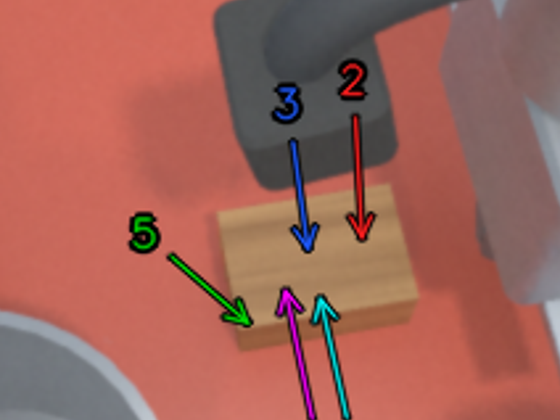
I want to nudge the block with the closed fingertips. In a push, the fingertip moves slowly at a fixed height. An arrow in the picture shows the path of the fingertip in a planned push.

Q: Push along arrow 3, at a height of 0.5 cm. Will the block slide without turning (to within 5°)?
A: Yes
